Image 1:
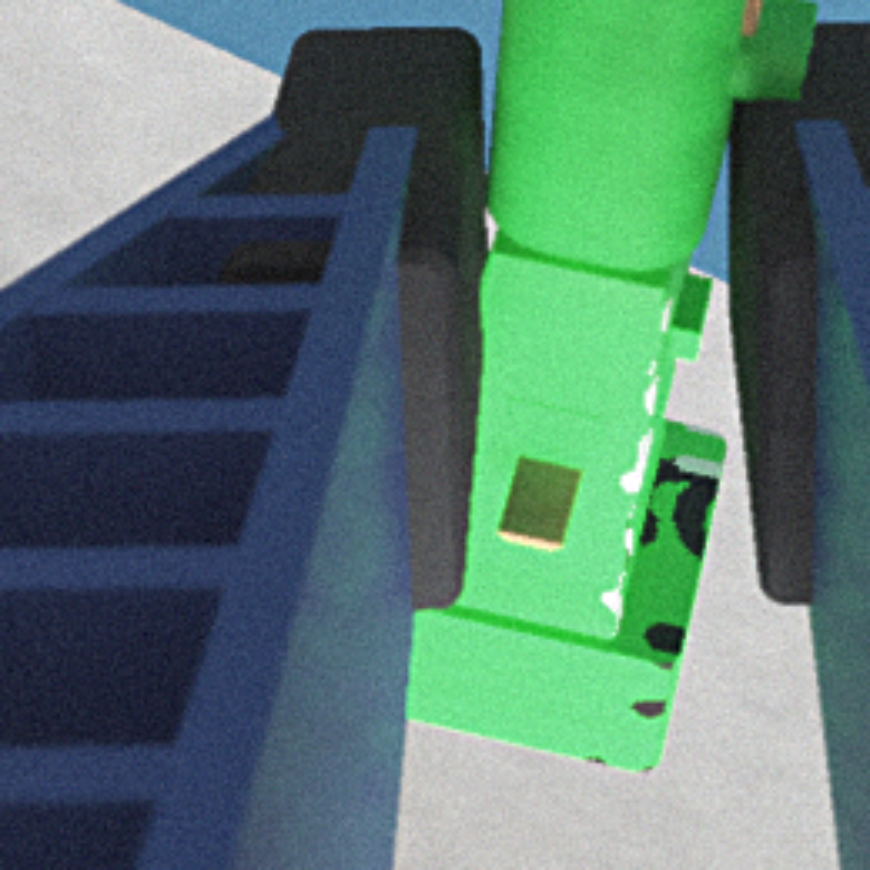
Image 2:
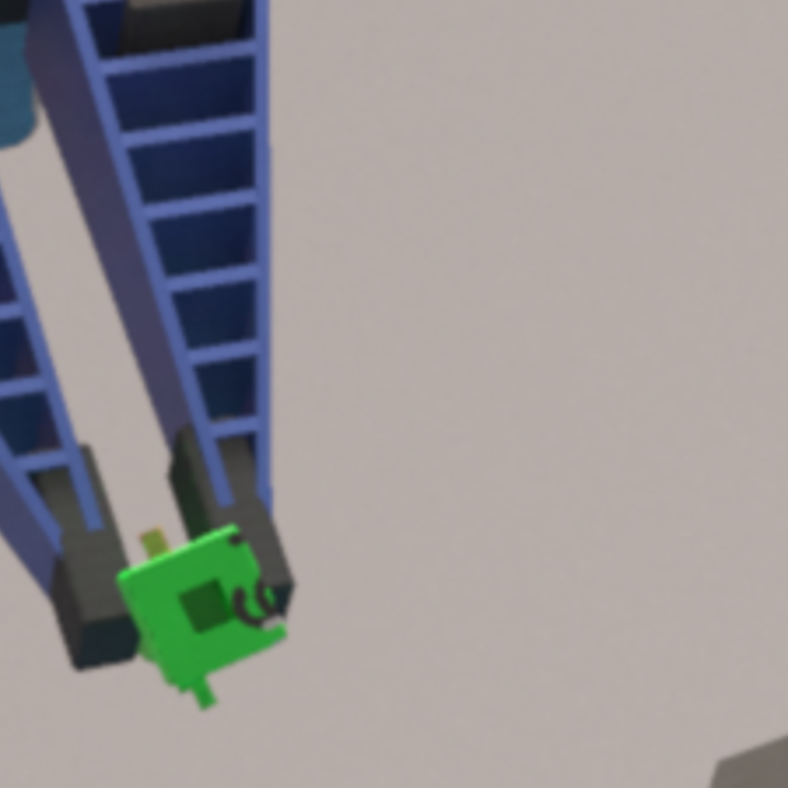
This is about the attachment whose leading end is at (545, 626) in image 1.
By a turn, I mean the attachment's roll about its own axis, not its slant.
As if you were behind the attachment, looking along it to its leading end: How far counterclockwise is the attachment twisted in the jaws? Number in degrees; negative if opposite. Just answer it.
-12
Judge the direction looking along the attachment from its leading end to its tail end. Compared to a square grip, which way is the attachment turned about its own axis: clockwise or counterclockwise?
Counterclockwise
